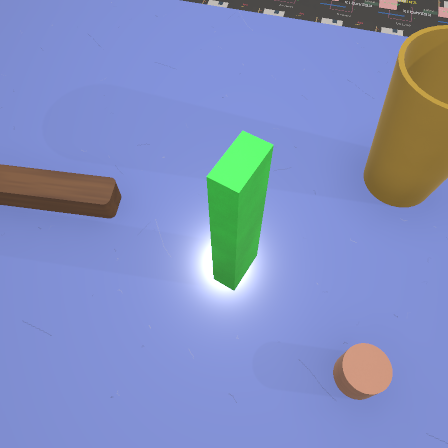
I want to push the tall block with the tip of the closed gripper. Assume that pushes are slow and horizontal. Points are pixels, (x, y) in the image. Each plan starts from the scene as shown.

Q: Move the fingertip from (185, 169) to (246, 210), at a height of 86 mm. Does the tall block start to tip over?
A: Yes

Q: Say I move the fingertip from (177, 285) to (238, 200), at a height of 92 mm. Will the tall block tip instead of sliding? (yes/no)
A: yes
